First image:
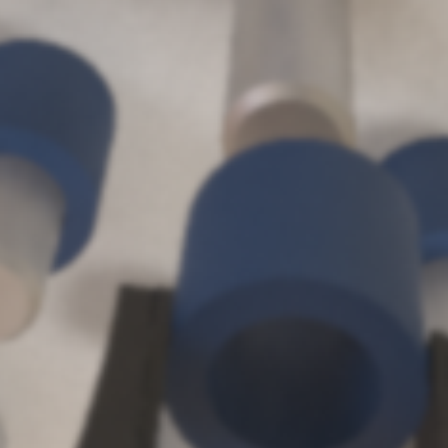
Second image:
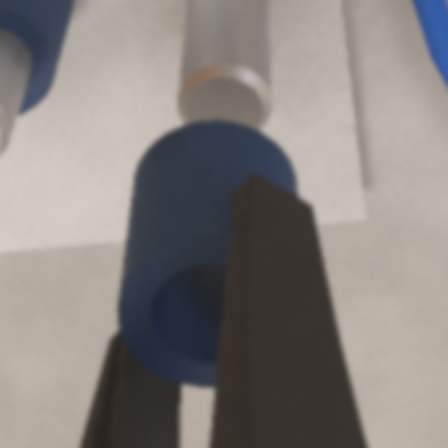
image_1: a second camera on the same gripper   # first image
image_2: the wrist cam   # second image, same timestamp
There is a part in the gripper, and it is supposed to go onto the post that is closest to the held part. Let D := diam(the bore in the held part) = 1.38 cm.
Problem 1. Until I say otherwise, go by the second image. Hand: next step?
Move the part 1 mm to the right and 1 mm nearer to the camera. Then slide it straight on.
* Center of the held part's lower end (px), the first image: (301, 235)
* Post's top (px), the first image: (288, 147)
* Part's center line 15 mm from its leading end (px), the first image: (296, 344)
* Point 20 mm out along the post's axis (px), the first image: (285, 273)
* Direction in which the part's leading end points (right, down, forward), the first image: [0.05, -0.40, 0.92]
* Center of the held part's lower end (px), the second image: (215, 188)
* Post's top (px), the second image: (224, 109)
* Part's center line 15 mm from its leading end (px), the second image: (213, 278)
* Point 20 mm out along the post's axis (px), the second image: (220, 214)
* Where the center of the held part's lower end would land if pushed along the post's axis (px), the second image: (218, 116)
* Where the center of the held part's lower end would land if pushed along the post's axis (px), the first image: (302, 150)
